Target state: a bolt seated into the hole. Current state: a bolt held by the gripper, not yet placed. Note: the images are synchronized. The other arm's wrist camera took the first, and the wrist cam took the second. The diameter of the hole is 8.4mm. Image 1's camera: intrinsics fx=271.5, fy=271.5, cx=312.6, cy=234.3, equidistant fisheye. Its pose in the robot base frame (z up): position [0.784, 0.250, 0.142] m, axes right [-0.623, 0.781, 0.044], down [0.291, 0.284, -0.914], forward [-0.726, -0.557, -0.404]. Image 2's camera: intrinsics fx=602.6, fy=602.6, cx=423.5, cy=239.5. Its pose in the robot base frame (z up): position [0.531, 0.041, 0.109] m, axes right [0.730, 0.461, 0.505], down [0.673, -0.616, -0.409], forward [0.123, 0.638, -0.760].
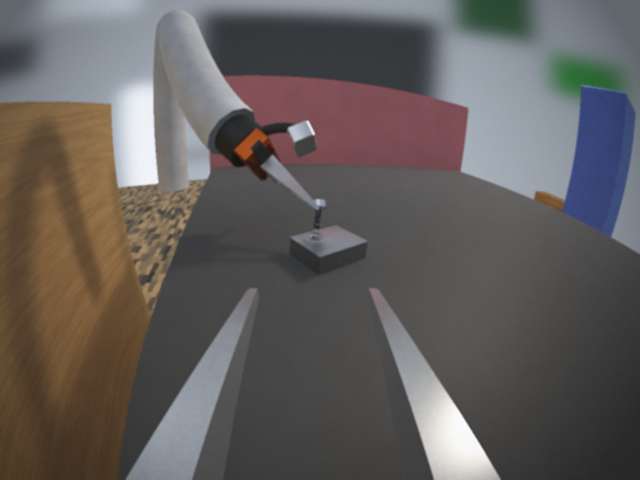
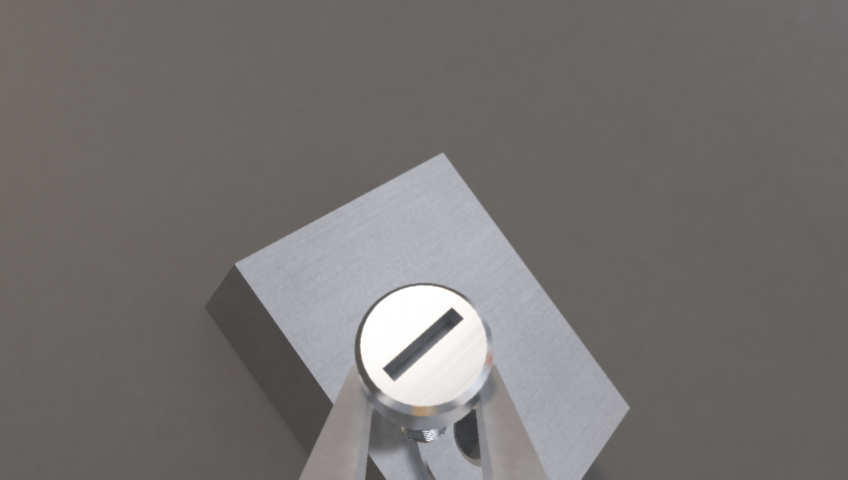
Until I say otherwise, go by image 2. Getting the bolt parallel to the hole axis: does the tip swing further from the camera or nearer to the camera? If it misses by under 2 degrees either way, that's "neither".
nearer
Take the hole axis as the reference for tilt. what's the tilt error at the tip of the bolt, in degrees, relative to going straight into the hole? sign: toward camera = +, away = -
-28°
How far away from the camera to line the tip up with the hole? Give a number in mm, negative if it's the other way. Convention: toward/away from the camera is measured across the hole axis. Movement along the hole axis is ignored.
11.3
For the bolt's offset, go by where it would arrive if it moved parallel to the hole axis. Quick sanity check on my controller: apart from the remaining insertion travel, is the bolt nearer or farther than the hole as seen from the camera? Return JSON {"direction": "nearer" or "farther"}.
{"direction": "nearer"}
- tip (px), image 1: (316, 230)
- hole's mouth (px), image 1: (314, 236)
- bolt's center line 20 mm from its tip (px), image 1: (318, 212)
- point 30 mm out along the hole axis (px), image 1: (316, 209)
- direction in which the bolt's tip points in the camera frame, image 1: [-0.12, 0.99, -0.11]
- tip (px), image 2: (424, 418)
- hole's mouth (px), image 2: (480, 432)
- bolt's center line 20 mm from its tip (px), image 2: (424, 381)
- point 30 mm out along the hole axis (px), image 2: (613, 394)
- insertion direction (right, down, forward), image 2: [-0.51, 0.41, 0.76]
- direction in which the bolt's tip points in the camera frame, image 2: [0.00, 0.50, 0.87]
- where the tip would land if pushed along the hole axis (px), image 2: (417, 420)
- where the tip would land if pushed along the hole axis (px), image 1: (316, 232)
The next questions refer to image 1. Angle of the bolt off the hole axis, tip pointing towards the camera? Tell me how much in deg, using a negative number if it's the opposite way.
30
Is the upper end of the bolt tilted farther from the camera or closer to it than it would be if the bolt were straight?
farther
